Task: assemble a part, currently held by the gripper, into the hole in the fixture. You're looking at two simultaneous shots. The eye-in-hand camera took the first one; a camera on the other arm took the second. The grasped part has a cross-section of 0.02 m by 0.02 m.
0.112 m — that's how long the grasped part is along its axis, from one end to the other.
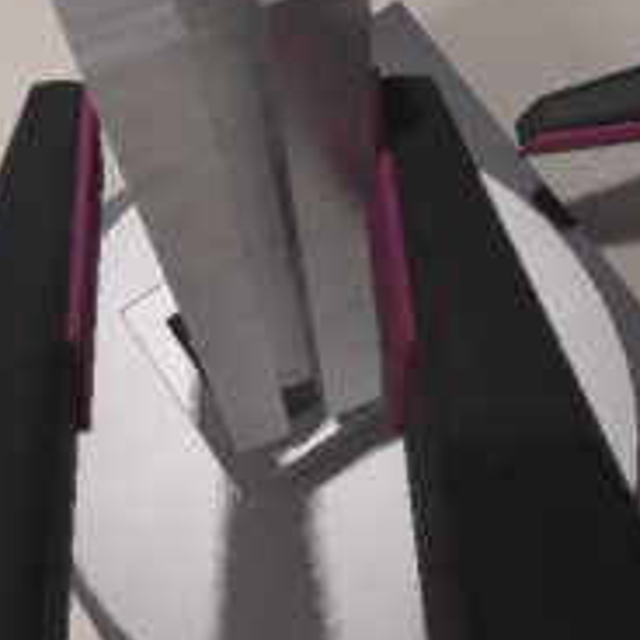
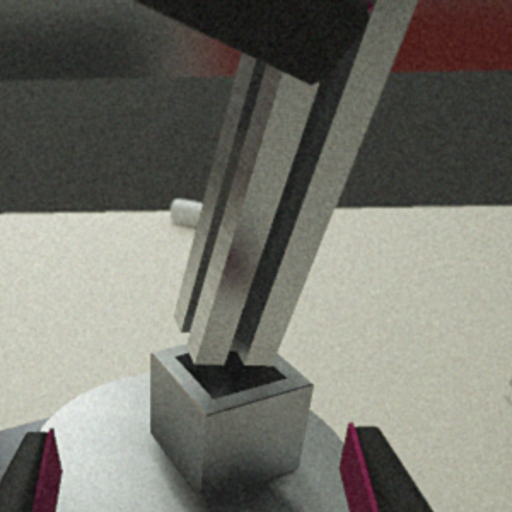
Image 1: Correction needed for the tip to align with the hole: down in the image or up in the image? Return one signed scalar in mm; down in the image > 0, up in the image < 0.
-2
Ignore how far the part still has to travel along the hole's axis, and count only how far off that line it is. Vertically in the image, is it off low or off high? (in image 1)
Low
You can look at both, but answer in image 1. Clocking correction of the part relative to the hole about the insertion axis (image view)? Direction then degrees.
CCW 12 deg
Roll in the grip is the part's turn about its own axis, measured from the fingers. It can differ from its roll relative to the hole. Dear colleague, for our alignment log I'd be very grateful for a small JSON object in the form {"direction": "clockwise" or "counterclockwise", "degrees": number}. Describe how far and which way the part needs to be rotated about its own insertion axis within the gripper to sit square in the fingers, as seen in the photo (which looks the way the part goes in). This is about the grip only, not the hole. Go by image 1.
{"direction": "clockwise", "degrees": 21}
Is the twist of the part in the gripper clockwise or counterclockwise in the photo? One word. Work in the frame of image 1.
counterclockwise
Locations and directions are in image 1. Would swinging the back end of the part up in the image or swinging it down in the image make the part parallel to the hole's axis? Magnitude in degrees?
12 degrees down
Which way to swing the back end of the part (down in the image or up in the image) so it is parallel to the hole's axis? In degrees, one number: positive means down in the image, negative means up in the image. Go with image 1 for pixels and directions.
12
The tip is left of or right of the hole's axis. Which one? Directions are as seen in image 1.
Right
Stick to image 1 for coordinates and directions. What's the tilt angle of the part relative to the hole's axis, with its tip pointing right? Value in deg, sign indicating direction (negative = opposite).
-1
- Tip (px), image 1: x=279, y=354
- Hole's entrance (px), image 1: x=268, y=341
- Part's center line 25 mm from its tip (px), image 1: x=265, y=297
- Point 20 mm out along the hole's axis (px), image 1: x=255, y=329
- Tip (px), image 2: x=221, y=340
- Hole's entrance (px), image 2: x=229, y=367
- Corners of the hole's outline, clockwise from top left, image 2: x=173, y=356, x=243, y=338, x=287, y=378, x=213, y=399
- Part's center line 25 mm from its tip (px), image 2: x=251, y=248
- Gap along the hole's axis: 9 mm
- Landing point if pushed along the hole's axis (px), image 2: x=219, y=371
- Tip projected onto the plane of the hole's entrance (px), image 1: x=284, y=359
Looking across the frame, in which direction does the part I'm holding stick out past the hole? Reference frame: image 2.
To the left.
